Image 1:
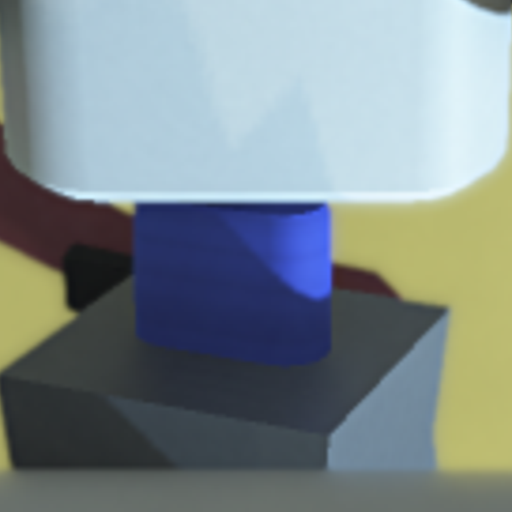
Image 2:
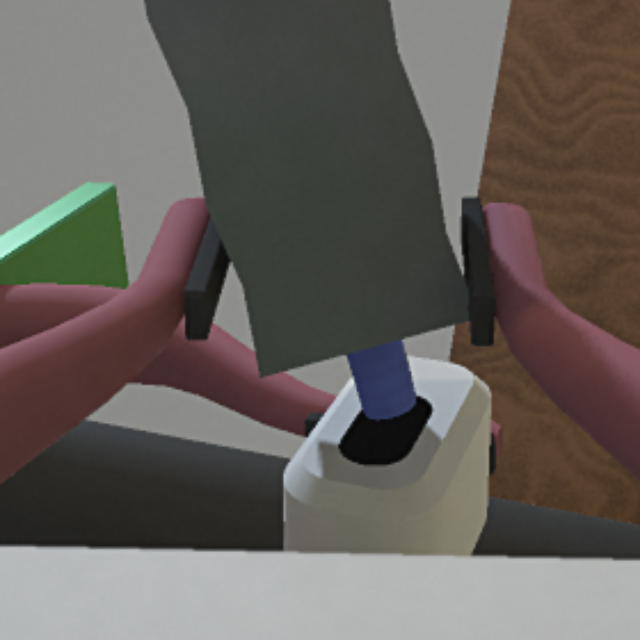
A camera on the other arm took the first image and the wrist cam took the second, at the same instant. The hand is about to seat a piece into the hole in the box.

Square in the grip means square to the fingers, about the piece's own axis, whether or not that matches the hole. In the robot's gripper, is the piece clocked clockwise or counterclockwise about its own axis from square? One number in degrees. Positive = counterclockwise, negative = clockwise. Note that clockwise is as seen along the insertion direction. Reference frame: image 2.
+4
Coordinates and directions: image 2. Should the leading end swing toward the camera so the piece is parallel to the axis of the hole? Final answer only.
no
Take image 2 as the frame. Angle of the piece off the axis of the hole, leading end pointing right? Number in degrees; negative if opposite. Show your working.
Leading end at [388, 392]
30 mm back along its center line: [301, 93]
If it were straight, that would be at [390, 88]
The difference has a component of 89.5 px left
At about 11.31 px/mm, that's 89.5 / 11.31 = 7.9 mm
Its tail end leans asin(7.9 / 30) = 15° that way, so its leading end points right
So: +15
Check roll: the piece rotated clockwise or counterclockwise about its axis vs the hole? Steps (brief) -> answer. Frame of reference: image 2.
Across its leading end, its midline runs from [363, 398] to [412, 385]
Matched to the hole, that would run from [364, 394] to [411, 389]
So it's rolled about 23° counterclockwise
So: counterclockwise
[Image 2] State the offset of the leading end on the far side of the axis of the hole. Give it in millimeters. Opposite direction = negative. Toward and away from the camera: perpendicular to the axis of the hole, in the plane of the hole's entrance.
+0.5
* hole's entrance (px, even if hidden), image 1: [221, 142]
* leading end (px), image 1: [231, 194]
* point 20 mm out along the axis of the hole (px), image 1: [227, 418]
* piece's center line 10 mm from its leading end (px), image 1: [232, 358]
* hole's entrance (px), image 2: [386, 427]
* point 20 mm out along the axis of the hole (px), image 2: [388, 233]
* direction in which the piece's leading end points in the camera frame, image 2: [0.26, 0.94, 0.23]
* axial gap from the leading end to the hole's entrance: 3.5 mm
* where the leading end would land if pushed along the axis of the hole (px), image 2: [387, 424]
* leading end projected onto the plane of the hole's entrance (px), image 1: [229, 143]
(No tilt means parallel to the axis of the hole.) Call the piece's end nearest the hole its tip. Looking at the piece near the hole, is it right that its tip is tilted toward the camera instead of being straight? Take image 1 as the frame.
No
